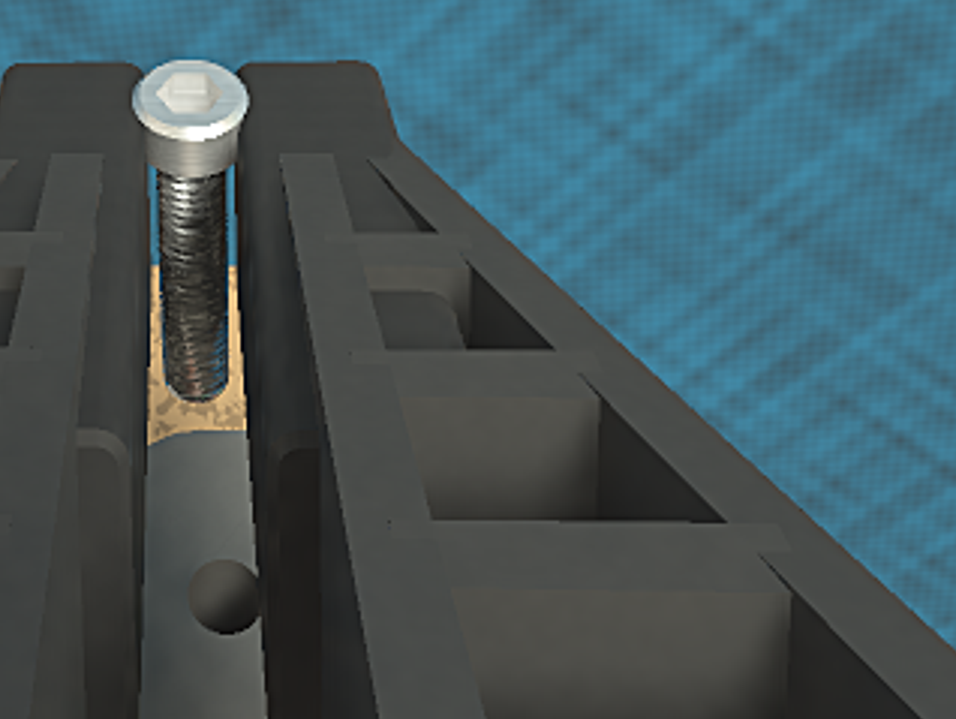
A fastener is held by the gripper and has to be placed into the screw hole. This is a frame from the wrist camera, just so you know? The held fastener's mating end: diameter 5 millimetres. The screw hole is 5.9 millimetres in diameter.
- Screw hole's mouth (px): (225, 596)
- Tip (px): (196, 376)
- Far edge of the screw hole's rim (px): (224, 559)
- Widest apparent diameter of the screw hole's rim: 78 px
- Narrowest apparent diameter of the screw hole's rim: 73 px
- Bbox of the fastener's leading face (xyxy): [164, 349, 228, 405]
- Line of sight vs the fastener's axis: 40 degrees

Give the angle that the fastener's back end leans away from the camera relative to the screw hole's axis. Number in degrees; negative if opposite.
0

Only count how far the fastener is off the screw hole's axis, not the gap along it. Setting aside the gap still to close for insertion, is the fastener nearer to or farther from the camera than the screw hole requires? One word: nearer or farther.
farther

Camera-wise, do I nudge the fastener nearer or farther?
nearer

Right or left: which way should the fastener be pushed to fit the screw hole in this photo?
It should be pushed to the right.

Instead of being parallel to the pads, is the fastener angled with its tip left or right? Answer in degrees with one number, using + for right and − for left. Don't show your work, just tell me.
0
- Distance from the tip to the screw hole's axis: 0.0036 m
